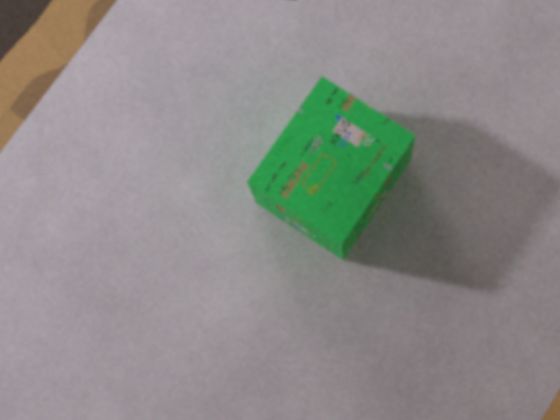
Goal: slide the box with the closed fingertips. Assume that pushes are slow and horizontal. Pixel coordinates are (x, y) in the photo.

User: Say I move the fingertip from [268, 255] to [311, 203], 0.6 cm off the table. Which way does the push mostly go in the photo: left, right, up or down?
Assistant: up

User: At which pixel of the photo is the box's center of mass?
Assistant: [332, 170]

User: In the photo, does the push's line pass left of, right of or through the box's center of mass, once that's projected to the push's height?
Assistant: Through it

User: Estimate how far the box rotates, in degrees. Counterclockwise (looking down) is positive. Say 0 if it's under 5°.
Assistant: 0
